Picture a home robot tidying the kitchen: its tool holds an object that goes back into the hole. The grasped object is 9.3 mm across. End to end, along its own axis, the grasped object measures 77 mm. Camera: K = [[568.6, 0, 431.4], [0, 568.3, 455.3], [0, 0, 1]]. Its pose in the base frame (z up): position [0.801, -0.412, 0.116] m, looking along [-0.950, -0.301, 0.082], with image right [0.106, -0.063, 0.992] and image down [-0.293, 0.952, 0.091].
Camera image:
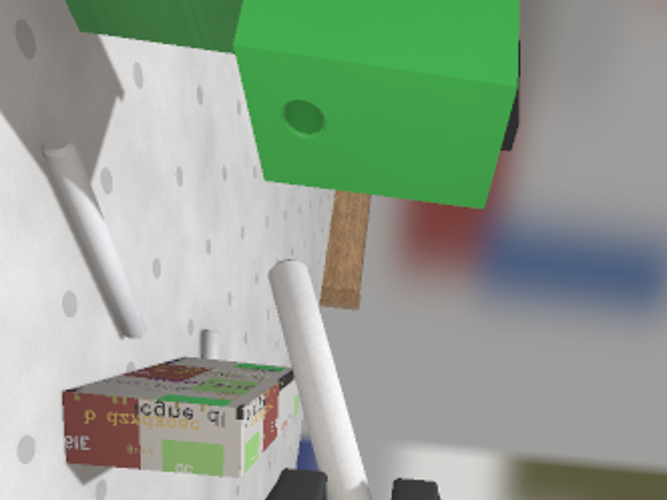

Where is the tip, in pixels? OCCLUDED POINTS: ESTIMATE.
[286, 268]
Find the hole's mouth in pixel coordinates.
[303, 120]
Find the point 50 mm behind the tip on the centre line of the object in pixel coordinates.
[340, 465]
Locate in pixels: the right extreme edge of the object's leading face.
[300, 267]
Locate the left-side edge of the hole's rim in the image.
[284, 113]
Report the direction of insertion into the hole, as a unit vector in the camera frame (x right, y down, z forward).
[0.06, -0.95, 0.30]
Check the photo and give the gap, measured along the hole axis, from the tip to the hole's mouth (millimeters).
46.1 mm
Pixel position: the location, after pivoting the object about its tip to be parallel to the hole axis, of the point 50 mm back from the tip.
[253, 471]
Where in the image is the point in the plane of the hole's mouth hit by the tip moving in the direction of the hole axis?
[311, 117]
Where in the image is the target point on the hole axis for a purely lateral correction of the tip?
[278, 270]
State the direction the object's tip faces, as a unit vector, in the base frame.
[0.02, -0.94, -0.35]
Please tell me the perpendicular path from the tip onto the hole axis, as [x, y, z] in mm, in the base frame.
[-1.2, 0.0, -2.1]
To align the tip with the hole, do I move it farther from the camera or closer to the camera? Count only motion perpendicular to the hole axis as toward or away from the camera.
farther
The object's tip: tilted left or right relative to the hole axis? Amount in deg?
left, 20°
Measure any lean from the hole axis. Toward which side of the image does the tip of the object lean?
Left
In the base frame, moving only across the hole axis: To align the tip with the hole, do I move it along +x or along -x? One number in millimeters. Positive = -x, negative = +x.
+1.2
